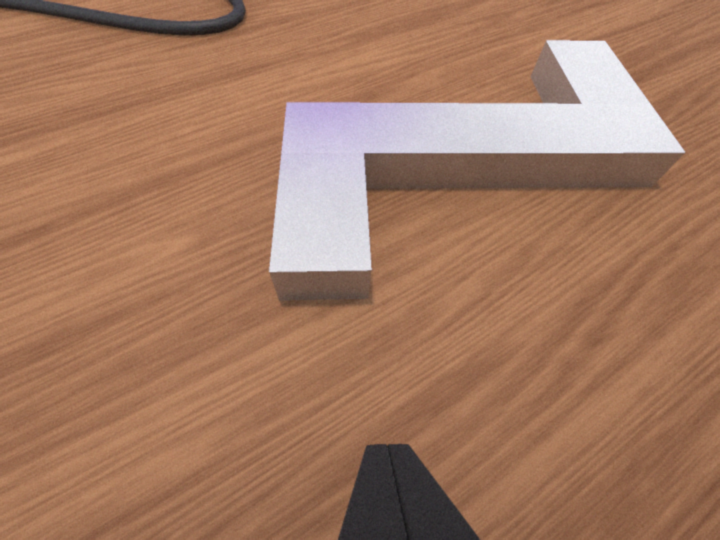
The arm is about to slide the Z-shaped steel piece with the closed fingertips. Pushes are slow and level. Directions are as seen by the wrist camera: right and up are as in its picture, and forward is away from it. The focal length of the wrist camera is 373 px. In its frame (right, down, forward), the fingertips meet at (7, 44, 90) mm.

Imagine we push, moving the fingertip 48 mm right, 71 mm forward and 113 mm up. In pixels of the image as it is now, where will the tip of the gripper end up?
(486, 110)

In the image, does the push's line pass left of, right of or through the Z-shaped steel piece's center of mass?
Through it

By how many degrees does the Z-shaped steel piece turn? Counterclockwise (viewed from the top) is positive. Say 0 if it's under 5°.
0

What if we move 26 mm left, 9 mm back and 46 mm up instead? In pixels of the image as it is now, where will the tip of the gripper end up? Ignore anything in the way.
(269, 257)
